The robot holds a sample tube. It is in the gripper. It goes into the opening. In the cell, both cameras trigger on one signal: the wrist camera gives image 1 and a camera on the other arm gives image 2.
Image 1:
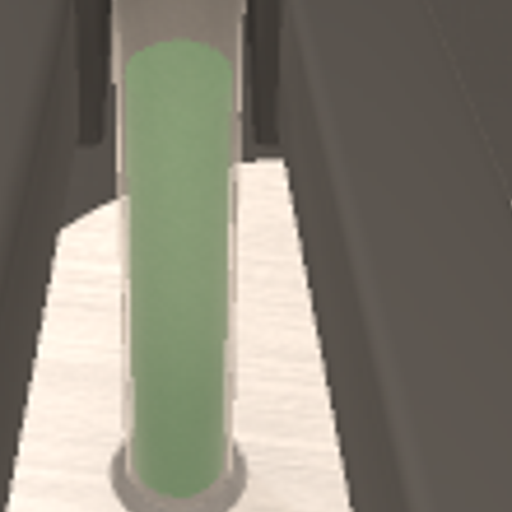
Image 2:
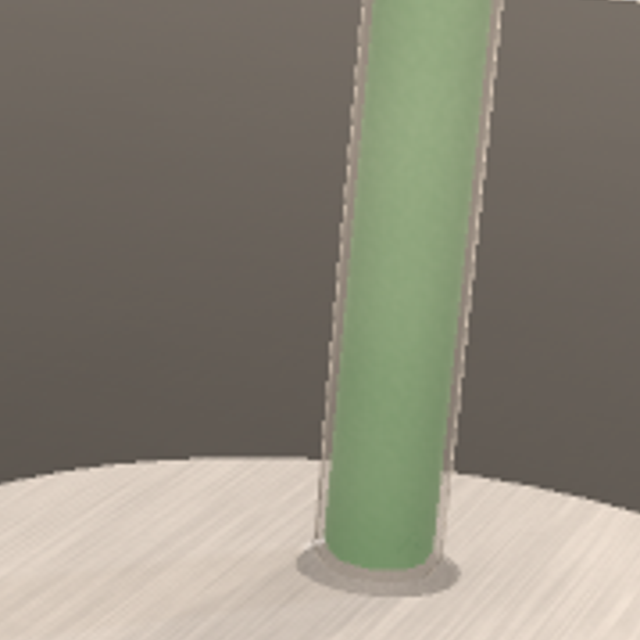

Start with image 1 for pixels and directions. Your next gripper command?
It's lined up and straight, so guide it straight in.
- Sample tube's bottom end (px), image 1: (178, 467)
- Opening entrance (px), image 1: (178, 470)
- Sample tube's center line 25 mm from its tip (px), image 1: (178, 300)
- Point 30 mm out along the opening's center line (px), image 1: (178, 266)
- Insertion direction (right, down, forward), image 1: [0.00, 0.85, 0.53]
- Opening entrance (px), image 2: (376, 565)
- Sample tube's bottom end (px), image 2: (377, 560)
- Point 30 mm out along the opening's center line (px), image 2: (410, 226)
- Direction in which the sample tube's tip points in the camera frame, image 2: [-0.09, 0.96, 0.28]
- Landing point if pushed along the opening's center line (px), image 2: (376, 565)
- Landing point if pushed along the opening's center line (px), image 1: (178, 470)
